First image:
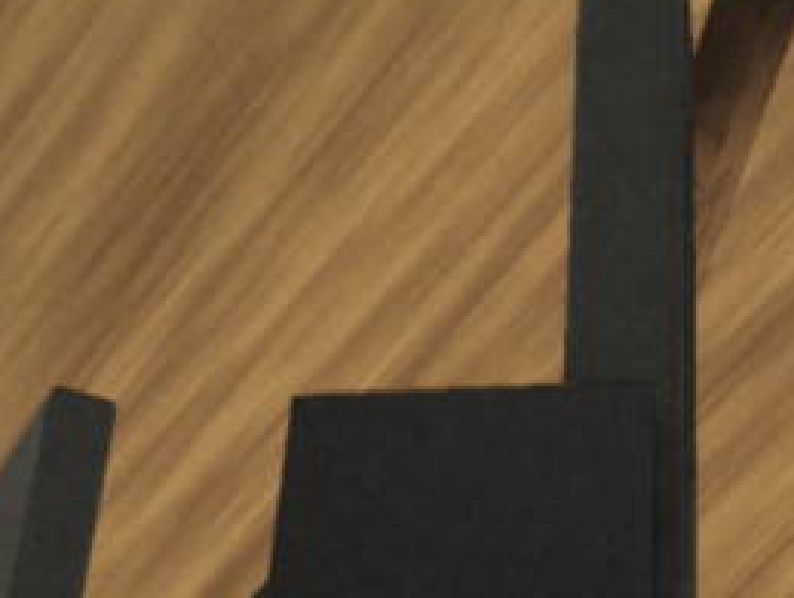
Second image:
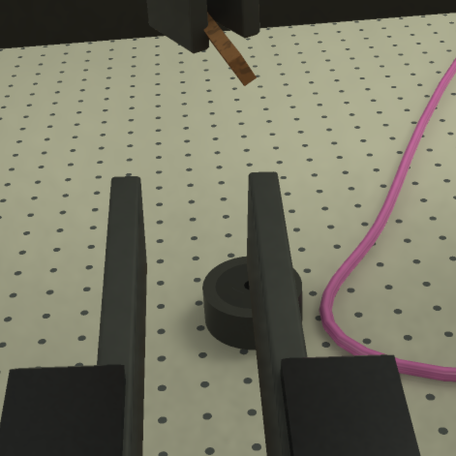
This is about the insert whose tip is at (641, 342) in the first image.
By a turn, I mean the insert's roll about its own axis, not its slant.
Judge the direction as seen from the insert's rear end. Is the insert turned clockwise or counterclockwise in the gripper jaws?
Clockwise

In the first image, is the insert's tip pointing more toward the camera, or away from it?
Away

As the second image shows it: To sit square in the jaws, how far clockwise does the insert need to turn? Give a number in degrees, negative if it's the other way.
28
